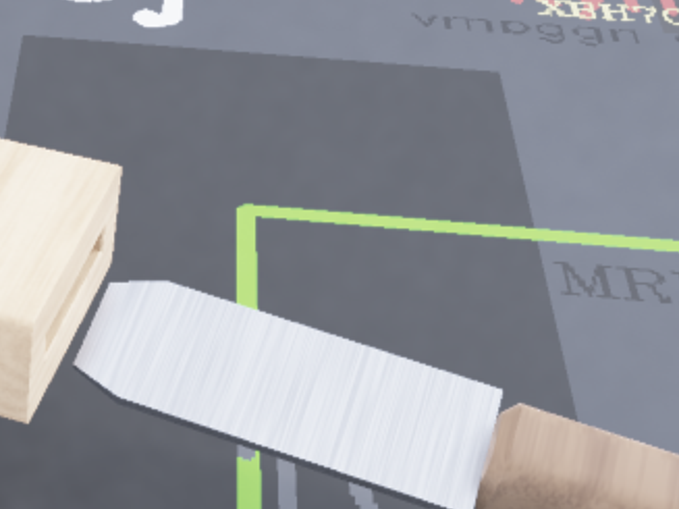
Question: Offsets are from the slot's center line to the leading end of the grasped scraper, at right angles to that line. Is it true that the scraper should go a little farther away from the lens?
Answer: No

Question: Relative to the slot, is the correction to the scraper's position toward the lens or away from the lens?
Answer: Toward the lens

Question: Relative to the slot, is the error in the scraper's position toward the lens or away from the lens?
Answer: Away from the lens

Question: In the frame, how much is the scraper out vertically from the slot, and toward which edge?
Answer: 4 mm, toward the bottom edge

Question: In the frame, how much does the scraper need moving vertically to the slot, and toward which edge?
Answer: 4 mm, toward the top edge

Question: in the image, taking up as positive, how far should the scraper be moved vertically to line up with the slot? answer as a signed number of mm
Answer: +4 mm

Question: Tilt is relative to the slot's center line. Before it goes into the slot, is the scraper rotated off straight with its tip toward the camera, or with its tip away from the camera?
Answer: It's rotated with its tip toward the camera.

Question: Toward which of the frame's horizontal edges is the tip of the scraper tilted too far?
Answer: Toward the top edge
